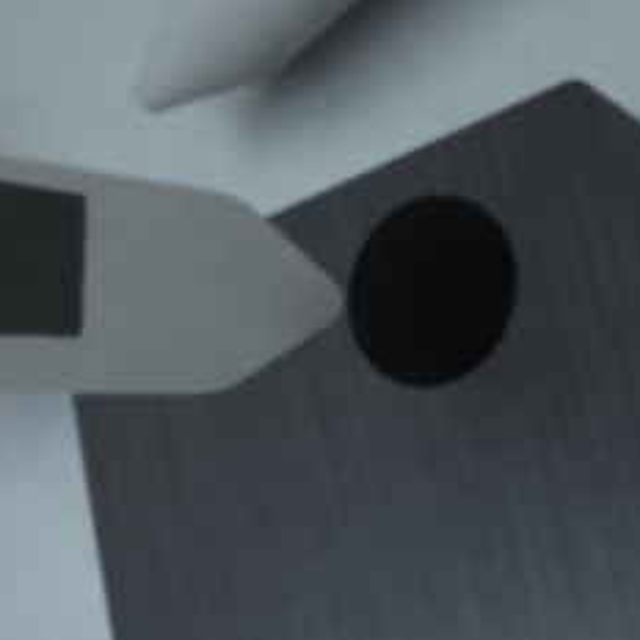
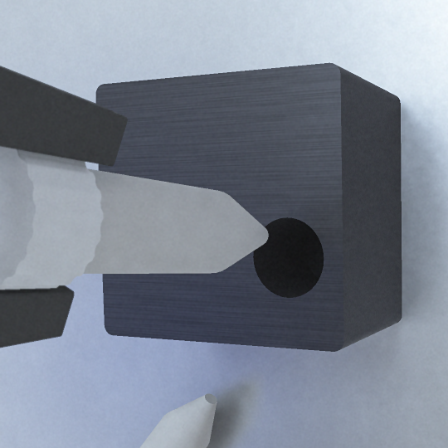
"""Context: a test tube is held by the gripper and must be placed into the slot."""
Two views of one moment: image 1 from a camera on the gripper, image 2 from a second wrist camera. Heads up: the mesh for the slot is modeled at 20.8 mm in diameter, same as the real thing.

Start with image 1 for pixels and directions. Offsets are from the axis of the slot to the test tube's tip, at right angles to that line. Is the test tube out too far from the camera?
Yes

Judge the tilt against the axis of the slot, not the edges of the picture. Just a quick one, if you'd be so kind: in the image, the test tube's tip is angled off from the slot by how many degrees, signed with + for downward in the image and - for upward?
-7°

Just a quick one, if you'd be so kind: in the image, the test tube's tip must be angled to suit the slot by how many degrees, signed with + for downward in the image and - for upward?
+7°
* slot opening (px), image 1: (430, 290)
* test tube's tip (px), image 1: (323, 301)
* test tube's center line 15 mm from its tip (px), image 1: (214, 292)
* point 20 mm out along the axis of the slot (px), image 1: (312, 251)
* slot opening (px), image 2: (287, 257)
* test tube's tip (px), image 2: (260, 235)
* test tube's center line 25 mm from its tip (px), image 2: (180, 229)
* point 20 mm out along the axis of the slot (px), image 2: (240, 263)
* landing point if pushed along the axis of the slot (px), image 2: (284, 234)
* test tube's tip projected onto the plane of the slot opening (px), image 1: (384, 318)

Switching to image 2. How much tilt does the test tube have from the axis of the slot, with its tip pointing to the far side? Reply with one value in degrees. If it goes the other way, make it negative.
-5

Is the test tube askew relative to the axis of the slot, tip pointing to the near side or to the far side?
near side
